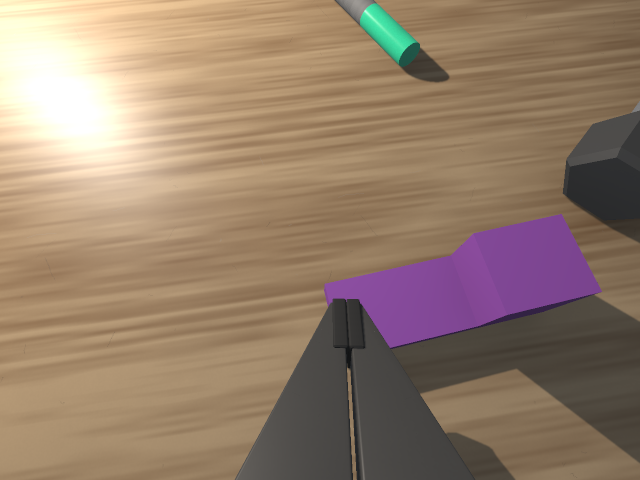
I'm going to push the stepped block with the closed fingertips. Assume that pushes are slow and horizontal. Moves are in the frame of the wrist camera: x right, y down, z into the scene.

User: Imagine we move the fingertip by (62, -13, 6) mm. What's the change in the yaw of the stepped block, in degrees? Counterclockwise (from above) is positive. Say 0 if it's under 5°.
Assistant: 0

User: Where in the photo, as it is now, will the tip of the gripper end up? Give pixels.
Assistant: (499, 272)

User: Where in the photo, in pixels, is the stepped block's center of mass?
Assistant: (471, 287)
